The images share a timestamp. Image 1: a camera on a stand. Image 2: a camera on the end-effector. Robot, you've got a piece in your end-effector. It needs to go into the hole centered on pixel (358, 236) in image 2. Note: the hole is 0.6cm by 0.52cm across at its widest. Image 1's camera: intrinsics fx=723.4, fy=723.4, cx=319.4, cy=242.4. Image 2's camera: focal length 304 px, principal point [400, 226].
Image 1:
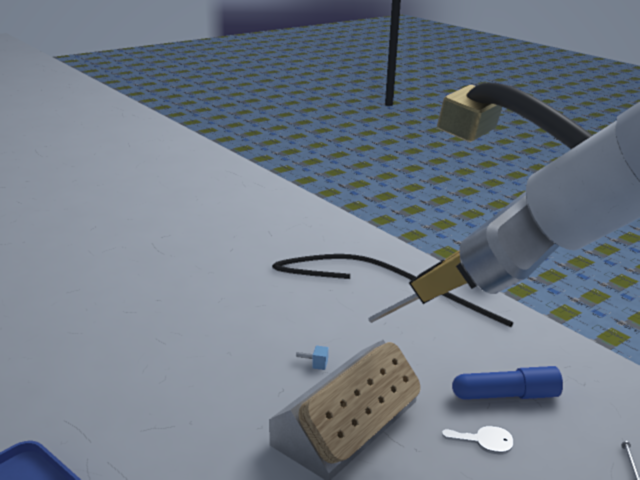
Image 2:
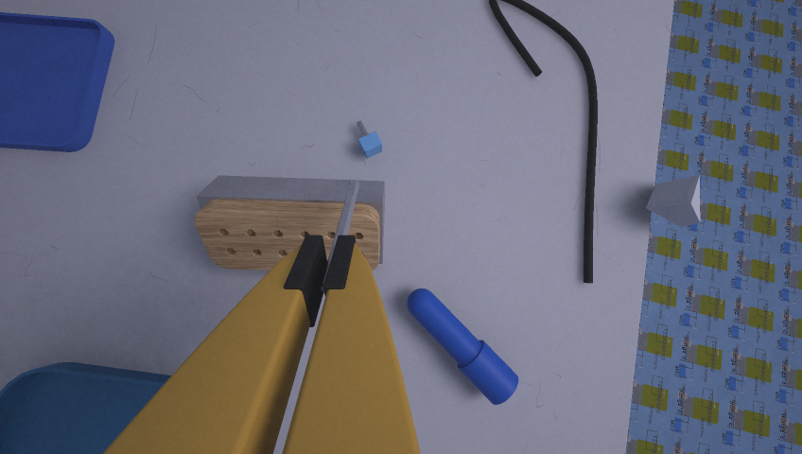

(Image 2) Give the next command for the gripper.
Roll the piece 2° clockwise, as seen from its back end. Move the piece 0.0089 m right and 0.0383 m away from the camera. Then guide it straight in.

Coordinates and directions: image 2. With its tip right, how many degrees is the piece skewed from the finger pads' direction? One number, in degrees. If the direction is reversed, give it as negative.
0

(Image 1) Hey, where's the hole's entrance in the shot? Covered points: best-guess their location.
[395, 362]

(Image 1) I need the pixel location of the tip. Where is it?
[370, 319]

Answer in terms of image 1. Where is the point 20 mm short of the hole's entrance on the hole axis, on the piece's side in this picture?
[411, 354]

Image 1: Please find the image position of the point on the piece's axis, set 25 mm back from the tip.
[390, 309]

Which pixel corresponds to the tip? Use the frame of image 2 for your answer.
[354, 183]

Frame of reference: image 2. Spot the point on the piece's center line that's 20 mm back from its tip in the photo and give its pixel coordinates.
[349, 201]

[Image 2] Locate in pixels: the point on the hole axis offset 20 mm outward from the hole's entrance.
[354, 257]

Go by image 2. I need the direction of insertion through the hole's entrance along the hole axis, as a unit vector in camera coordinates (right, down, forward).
[0.00, -0.59, 0.81]

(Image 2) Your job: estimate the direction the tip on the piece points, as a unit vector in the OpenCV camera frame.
[0.00, -0.59, 0.80]

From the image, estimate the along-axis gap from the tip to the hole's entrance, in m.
0.0015

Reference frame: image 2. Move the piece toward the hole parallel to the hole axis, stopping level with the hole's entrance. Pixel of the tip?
[355, 182]

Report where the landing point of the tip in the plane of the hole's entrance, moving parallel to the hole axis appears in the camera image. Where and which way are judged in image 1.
[369, 320]

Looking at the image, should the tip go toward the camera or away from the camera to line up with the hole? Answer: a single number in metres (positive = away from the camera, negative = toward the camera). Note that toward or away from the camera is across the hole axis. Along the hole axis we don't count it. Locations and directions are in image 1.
0.0054
